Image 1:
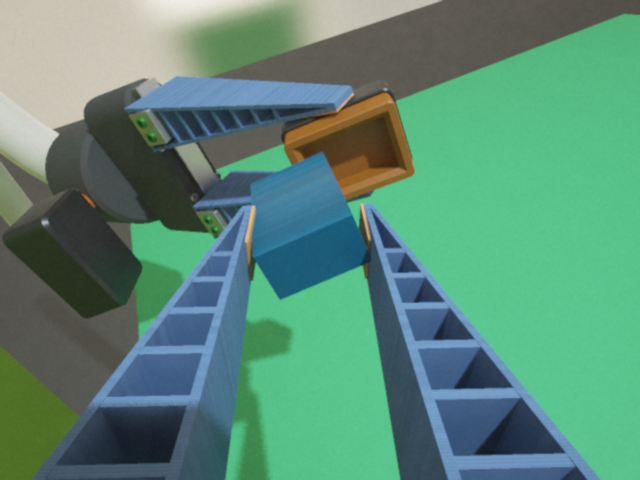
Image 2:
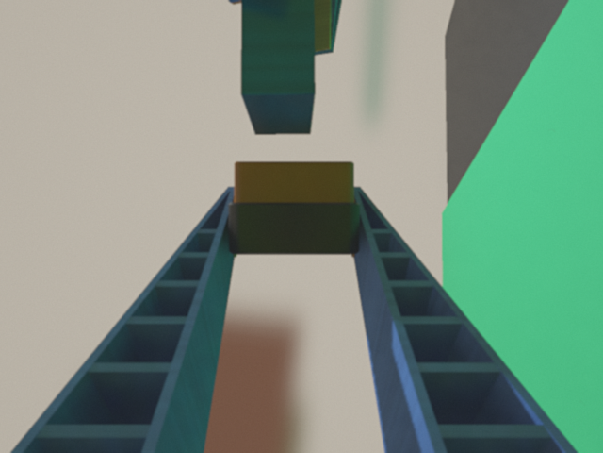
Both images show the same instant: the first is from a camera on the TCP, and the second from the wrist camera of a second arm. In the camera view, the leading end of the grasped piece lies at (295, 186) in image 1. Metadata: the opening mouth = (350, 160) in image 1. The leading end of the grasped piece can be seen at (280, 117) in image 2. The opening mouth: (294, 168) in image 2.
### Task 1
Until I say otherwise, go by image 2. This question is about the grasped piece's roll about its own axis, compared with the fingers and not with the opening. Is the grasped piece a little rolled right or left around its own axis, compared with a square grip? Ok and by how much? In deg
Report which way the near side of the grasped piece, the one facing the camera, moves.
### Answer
22.0 deg right

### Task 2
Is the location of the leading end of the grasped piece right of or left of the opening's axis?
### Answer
left

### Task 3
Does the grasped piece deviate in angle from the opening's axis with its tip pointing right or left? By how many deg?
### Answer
0.3 deg right

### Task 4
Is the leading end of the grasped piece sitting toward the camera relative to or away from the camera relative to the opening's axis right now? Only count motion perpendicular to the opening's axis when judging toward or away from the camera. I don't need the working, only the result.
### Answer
toward

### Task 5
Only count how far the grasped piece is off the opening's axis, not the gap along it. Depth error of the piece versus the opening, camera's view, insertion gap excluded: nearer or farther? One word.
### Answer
nearer

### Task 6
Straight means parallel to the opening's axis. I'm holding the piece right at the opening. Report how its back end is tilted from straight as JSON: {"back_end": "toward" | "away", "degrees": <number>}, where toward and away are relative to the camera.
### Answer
{"back_end": "away", "degrees": 8.0}

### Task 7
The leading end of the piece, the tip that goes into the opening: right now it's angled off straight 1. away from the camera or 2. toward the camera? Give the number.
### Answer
2
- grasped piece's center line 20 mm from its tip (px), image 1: (302, 213)
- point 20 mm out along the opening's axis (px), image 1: (356, 186)
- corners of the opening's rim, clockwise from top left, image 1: (299, 151), (384, 117), (400, 169), (321, 198)
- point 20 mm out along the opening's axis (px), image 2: (294, 104)
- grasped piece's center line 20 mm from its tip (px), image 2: (280, 43)
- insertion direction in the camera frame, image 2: [0.00, 1.00, 0.04]
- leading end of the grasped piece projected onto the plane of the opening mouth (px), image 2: (280, 161)
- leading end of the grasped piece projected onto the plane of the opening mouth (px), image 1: (296, 173)
